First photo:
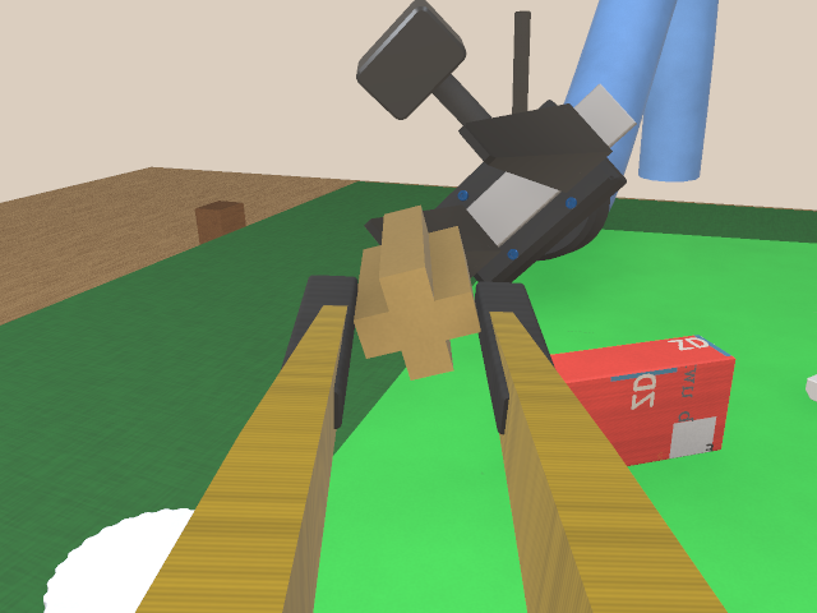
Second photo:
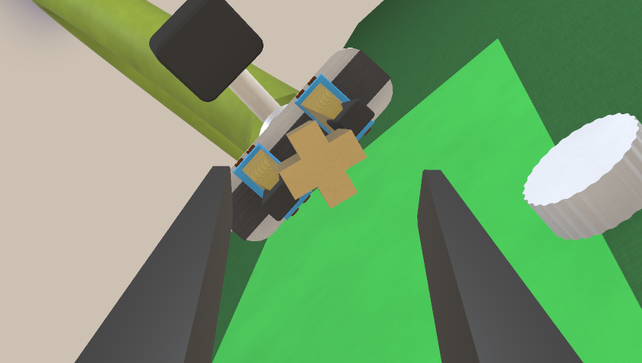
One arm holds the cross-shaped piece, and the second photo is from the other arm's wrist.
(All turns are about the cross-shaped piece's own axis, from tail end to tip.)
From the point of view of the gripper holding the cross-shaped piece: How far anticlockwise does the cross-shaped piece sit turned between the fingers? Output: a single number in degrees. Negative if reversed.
17

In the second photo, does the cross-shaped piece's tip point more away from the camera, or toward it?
Toward

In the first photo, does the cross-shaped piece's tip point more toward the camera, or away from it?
Away
